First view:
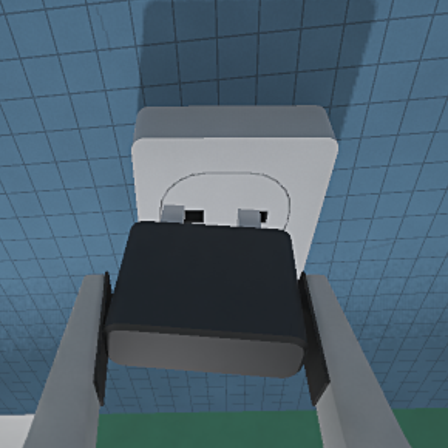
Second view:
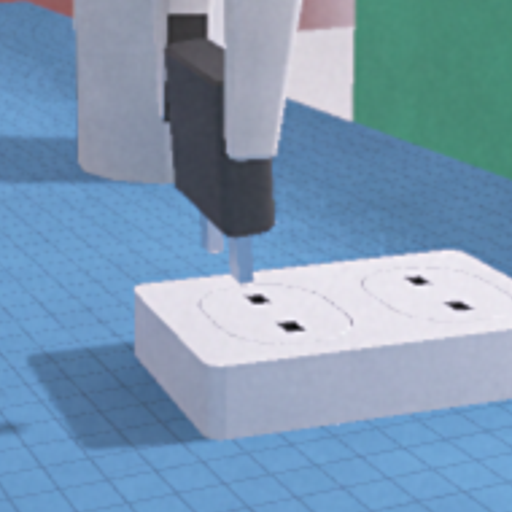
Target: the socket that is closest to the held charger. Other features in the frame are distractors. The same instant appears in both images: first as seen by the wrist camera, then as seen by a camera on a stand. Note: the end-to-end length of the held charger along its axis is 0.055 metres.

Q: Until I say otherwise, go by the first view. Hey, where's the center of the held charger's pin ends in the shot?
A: (210, 212)

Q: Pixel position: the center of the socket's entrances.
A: (224, 216)

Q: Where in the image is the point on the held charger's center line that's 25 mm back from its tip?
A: (207, 265)

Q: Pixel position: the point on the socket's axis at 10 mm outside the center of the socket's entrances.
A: (225, 236)

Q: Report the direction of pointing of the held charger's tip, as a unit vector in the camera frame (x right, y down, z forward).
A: [0.10, -0.71, 0.70]

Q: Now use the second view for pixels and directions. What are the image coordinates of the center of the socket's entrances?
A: (273, 312)

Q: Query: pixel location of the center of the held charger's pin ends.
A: (227, 264)

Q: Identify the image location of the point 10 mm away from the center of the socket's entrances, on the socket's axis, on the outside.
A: (274, 276)

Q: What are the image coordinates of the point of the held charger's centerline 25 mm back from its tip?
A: (220, 173)

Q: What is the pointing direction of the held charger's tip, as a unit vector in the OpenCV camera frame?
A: [0.10, 0.95, 0.30]

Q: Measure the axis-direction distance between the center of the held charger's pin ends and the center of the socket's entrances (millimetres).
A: 16.9

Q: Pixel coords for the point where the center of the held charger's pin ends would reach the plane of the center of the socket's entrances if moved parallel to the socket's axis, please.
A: (226, 326)

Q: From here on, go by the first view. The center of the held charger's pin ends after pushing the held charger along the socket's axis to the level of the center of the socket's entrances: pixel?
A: (209, 178)

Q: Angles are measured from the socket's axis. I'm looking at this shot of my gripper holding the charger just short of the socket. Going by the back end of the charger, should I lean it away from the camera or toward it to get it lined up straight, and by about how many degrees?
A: Away from the camera, 6°

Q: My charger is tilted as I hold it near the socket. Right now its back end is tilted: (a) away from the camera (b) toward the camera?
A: b

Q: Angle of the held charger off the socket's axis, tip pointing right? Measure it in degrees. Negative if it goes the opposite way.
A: 3

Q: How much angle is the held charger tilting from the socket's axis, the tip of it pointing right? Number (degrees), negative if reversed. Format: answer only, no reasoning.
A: 3

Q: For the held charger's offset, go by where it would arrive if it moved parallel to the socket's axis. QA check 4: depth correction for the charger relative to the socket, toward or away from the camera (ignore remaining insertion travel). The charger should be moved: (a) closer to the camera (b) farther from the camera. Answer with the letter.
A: b

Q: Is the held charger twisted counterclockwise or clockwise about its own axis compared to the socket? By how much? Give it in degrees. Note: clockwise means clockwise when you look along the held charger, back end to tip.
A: 1° clockwise
